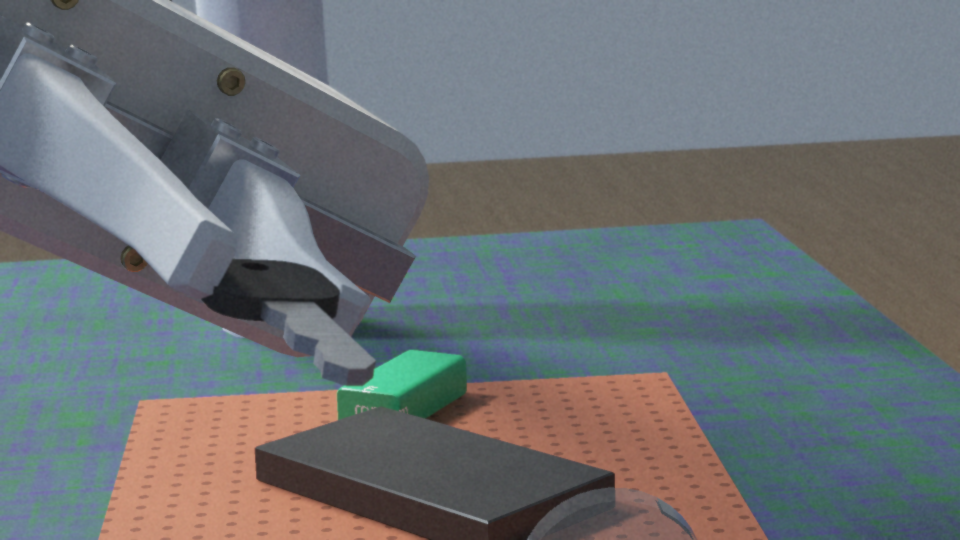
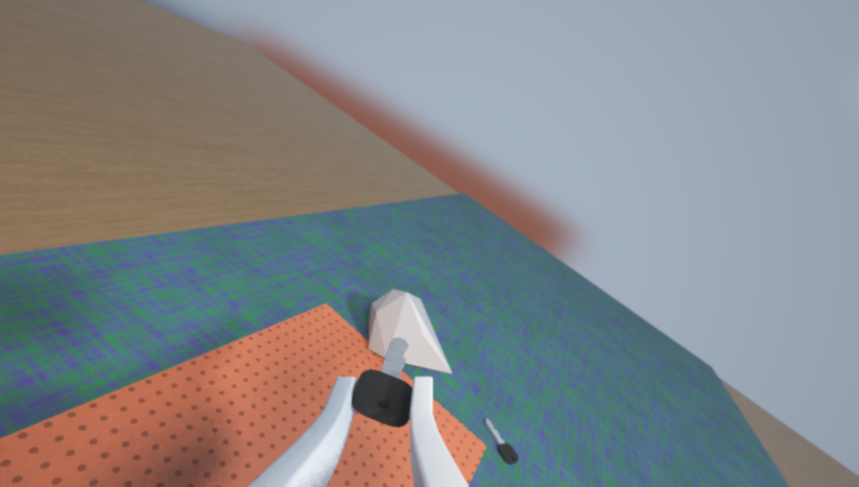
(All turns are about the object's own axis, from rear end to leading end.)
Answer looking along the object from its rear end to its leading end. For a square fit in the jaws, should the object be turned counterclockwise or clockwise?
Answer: counterclockwise
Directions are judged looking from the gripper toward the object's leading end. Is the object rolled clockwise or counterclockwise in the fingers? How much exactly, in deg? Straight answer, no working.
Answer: clockwise, 23°
